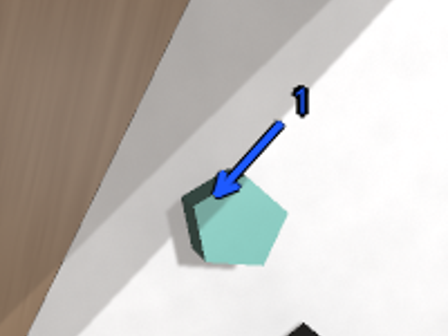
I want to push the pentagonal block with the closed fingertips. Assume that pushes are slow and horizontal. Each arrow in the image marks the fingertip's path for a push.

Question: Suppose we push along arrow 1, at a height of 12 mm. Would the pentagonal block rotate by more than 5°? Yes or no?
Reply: Yes
